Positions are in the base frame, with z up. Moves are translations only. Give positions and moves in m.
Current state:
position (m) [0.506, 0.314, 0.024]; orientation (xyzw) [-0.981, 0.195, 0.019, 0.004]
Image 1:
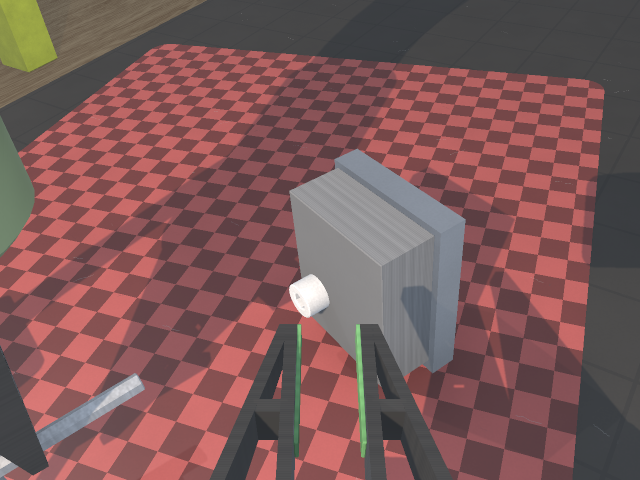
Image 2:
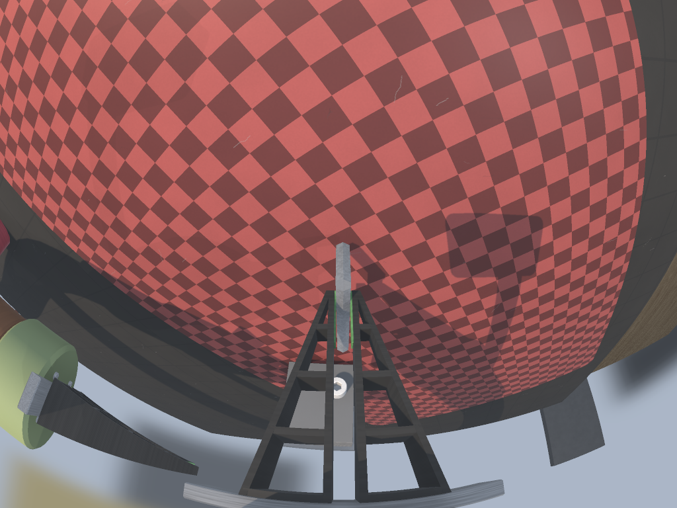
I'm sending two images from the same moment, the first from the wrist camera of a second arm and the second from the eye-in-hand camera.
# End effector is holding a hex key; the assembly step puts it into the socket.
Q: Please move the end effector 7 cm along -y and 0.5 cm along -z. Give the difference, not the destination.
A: [0.000, -0.070, -0.005]
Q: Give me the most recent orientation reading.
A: [-0.981, 0.195, 0.019, 0.004]
